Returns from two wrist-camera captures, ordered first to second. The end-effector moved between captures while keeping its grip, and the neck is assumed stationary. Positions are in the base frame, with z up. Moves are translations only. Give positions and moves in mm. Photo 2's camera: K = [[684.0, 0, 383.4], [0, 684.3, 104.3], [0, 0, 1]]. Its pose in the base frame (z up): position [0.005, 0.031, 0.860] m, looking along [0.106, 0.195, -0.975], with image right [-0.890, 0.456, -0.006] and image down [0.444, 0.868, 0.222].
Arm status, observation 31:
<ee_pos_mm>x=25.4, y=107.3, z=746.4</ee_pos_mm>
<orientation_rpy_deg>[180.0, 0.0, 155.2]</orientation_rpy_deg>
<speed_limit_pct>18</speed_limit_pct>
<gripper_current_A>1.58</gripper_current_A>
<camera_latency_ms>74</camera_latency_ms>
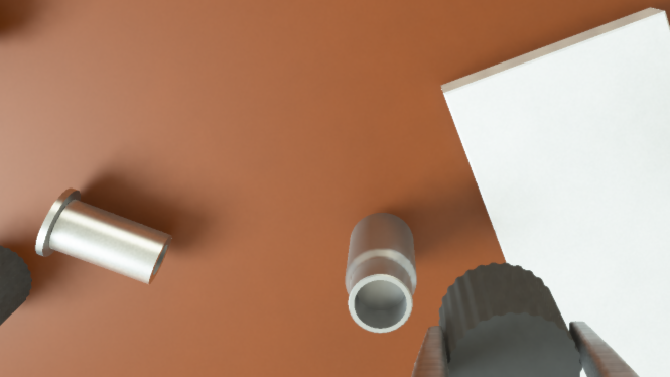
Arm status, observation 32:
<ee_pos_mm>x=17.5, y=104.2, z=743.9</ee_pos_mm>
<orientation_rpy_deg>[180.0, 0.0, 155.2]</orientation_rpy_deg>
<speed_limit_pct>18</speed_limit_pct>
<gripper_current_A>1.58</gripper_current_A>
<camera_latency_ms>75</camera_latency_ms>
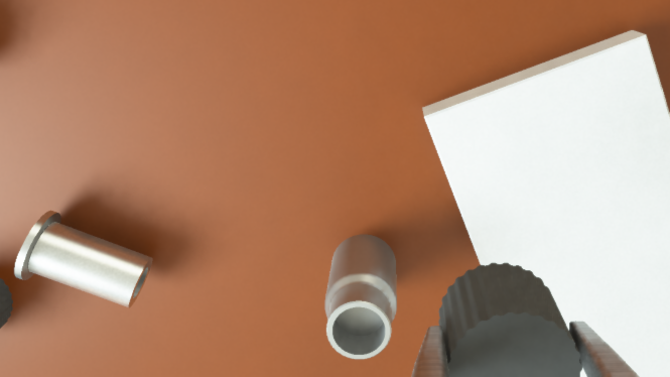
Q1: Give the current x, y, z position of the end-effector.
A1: x=17.5, y=104.2, z=743.9
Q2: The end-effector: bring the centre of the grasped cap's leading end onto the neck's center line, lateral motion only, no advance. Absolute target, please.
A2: x=55.4, y=112.7, z=743.9
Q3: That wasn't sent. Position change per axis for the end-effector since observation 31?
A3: x=-7.9, y=-3.1, z=-2.5
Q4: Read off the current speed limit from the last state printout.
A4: 18%
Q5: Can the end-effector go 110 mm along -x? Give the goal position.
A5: x=-92.5, y=104.2, z=743.9
